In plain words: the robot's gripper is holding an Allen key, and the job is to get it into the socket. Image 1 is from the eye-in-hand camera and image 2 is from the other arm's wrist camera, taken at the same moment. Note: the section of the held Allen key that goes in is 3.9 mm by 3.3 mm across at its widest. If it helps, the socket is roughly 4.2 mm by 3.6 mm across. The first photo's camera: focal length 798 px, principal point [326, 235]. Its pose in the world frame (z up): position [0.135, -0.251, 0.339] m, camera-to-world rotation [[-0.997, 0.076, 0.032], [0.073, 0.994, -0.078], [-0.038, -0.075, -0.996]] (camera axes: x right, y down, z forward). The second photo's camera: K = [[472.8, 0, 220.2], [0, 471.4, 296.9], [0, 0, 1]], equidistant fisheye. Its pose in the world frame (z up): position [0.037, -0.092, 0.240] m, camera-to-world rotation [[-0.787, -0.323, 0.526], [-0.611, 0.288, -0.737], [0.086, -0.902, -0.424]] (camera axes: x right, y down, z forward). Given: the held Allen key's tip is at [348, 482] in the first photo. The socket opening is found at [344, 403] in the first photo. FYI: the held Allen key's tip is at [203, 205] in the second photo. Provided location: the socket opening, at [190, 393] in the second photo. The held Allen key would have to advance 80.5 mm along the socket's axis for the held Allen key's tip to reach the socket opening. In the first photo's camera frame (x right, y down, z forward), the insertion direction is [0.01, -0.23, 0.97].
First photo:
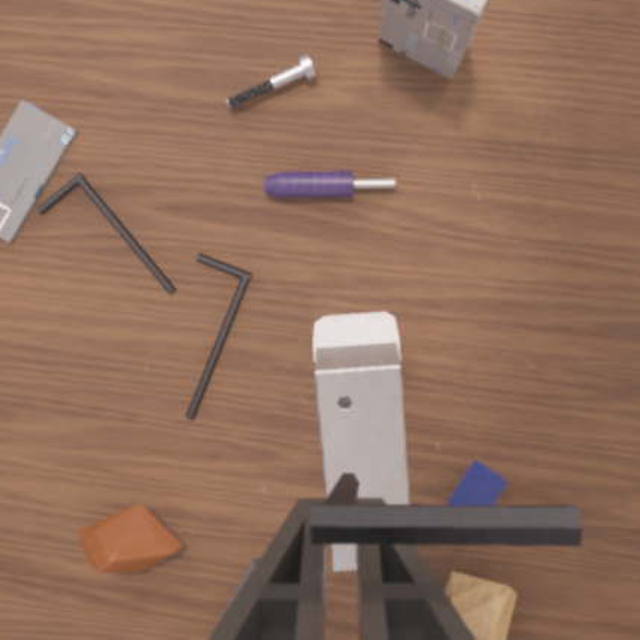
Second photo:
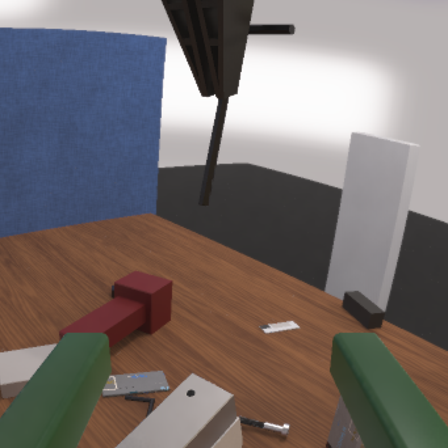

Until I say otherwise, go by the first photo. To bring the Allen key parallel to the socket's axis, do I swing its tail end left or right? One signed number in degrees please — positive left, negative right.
-1.5

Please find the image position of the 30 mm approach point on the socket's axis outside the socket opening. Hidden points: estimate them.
[346, 457]

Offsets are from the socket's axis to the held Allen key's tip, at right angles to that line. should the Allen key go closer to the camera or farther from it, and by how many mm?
farther from the camera, 23.4 mm

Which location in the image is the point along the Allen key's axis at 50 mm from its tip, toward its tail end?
[337, 509]

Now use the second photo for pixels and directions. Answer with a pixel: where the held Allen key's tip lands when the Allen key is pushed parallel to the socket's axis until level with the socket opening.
[225, 361]

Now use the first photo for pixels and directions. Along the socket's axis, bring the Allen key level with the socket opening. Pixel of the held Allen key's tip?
[344, 322]

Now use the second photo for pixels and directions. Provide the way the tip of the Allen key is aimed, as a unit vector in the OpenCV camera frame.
[-0.19, 0.94, 0.29]

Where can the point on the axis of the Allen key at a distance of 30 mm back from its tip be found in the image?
[219, 121]

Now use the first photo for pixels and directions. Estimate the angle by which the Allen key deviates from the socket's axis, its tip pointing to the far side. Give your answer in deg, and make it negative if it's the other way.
27.5

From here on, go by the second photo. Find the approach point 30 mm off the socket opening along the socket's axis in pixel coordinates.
[179, 345]
